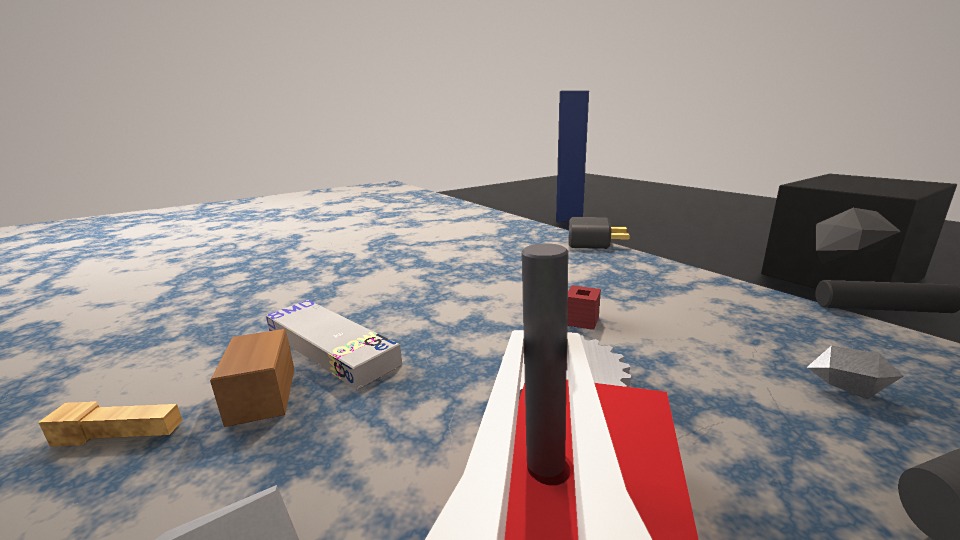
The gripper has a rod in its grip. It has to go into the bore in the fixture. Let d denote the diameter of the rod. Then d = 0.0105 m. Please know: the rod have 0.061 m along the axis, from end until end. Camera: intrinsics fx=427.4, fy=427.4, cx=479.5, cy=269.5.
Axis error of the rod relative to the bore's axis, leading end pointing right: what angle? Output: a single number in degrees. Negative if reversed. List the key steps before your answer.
Leading end at (545, 463)
50 mm back along its center line: (545, 295)
If it were straight, that would be at (549, 296)
The difference has a component of 4.9 px left
At about 4.33 px/mm, that's 4.9 / 4.33 = 1.1 mm
Its upper end leans asin(1.1 / 50) = 1° that way, so its leading end points right
Final answer: 1
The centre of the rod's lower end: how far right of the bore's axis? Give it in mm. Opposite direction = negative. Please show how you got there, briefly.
Leading end at (545, 463), bore at (550, 466)
Gap along the axis ≈ 1.2 mm
Pushed straight in, it lands at (545, 466)
Its miss has a component of 4.2 px left
Scale that way ≈ 3.7 px/mm
Offset = 4.2 / 3.7 = 1.1 mm
Final answer: -1.1
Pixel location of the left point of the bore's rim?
(529, 464)
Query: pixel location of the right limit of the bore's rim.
(570, 468)
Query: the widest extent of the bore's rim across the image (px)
41
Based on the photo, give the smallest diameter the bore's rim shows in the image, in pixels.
31
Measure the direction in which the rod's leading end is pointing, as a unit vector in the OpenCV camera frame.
[0.06, 0.94, 0.33]
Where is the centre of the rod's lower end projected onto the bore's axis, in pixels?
(550, 463)
